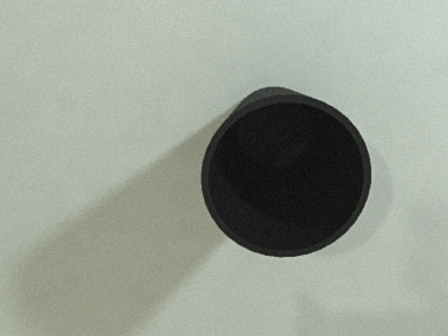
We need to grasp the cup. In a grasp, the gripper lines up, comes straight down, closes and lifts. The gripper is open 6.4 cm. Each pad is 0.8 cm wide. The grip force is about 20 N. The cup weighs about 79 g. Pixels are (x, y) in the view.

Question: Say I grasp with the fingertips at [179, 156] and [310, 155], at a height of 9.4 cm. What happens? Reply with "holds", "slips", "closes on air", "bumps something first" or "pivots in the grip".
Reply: holds
